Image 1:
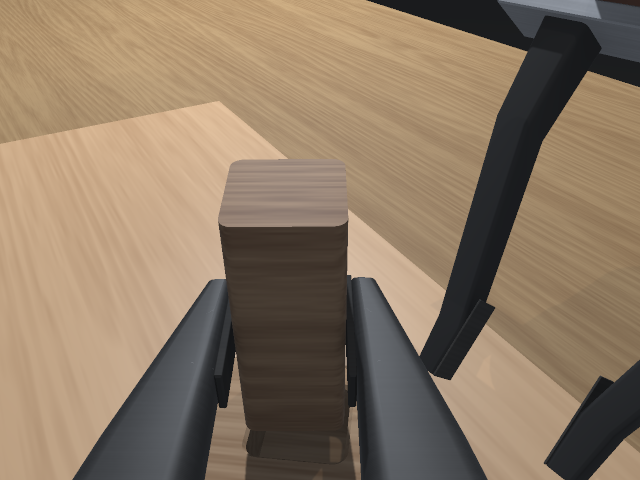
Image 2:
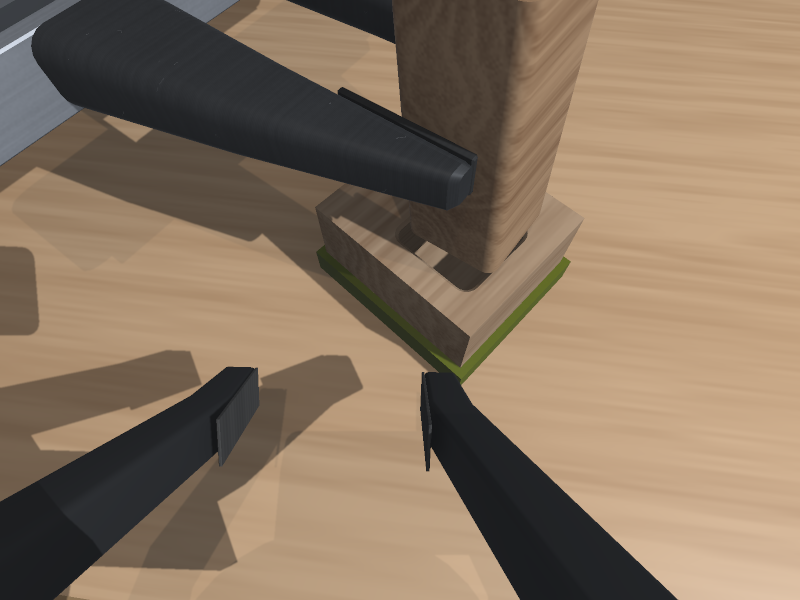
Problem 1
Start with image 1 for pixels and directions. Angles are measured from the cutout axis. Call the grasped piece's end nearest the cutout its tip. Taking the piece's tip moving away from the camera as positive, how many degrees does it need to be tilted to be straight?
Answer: -4.7°

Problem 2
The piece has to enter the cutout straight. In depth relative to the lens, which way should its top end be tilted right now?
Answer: Away from the lens

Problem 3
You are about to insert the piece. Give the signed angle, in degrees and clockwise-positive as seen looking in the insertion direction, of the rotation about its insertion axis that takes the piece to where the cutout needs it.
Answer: +6.8°

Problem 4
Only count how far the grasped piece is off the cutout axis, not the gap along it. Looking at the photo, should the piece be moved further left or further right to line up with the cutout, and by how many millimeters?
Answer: Further right, 0.8 mm

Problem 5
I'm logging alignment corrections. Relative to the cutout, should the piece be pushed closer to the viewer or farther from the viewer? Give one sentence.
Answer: It should be pushed closer to the viewer.

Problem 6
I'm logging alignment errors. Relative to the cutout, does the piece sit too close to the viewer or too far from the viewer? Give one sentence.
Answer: It sits too far from the viewer.

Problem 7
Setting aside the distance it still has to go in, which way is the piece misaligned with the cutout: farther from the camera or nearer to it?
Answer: Farther
